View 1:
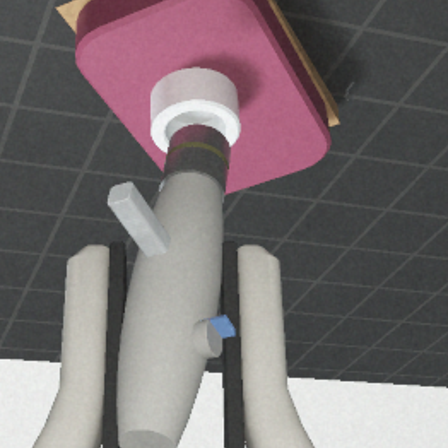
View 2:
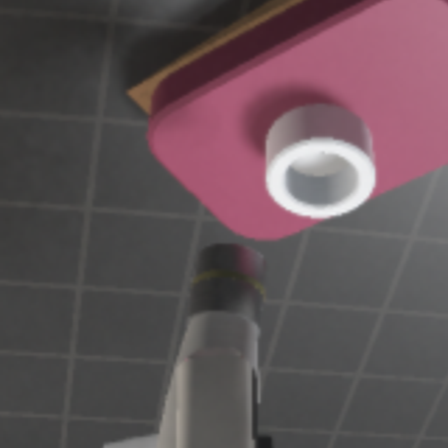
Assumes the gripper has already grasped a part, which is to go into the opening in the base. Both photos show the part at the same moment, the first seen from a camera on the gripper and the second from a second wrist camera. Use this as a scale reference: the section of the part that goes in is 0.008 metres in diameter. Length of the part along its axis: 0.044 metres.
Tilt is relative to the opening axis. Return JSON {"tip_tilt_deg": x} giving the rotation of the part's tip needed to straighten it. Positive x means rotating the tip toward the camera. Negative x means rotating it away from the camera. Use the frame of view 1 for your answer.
{"tip_tilt_deg": 8}
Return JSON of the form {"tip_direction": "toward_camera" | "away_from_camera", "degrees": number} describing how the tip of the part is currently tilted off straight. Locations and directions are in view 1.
{"tip_direction": "away_from_camera", "degrees": 8}
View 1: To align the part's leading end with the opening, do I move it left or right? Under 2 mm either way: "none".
none
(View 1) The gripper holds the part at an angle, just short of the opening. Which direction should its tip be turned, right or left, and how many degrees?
Left, 9 degrees
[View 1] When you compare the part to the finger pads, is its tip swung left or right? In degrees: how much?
Right, 8°
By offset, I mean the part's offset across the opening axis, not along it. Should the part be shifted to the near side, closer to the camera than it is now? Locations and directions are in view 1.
No
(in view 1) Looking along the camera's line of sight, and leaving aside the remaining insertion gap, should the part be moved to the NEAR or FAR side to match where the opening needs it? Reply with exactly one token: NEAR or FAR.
FAR
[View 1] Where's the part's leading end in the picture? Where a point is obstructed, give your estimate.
(200, 146)
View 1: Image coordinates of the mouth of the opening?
(196, 132)
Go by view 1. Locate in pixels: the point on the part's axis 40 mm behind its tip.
(153, 412)
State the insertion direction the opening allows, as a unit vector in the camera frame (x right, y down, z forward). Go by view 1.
[-0.03, -0.83, 0.55]
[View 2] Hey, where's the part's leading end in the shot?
(231, 261)
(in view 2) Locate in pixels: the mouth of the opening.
(321, 181)
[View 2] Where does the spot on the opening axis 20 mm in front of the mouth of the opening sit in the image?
(327, 313)
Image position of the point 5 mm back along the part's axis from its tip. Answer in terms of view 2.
(226, 300)
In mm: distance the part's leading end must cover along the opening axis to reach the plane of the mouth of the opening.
11.2 mm
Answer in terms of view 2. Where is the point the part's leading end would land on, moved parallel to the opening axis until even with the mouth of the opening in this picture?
(233, 190)
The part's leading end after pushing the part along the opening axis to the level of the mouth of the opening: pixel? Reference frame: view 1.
(196, 81)
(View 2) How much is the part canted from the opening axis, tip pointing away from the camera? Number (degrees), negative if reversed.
-11
